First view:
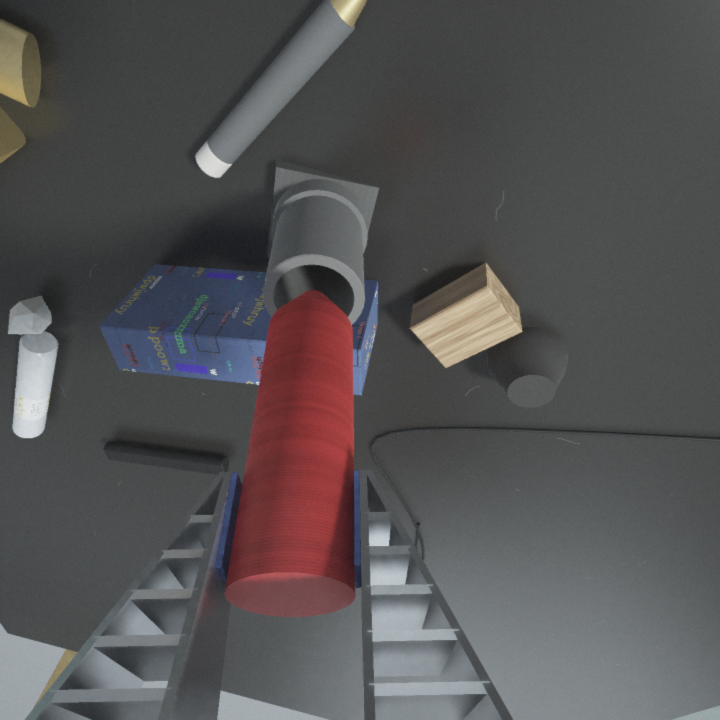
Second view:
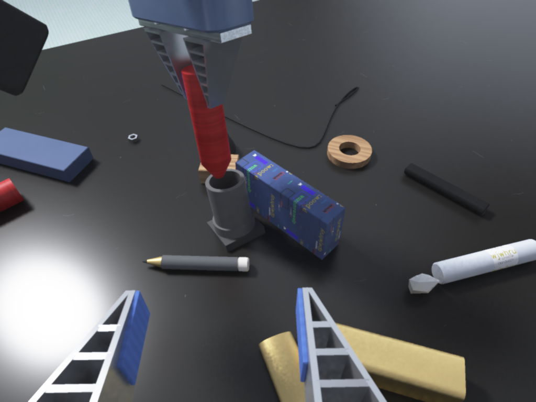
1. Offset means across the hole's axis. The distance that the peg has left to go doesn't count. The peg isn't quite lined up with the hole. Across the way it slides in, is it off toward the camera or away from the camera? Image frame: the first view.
toward

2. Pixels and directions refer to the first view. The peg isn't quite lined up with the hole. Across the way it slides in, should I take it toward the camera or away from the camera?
away

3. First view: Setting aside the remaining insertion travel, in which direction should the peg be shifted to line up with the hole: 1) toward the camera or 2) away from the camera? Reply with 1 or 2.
2

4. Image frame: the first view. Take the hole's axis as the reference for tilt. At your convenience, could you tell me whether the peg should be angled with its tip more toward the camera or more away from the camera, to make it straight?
Away

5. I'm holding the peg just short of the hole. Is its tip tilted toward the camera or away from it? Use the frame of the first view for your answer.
Toward the camera.

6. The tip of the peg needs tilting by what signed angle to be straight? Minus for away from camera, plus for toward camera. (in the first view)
-2.5°
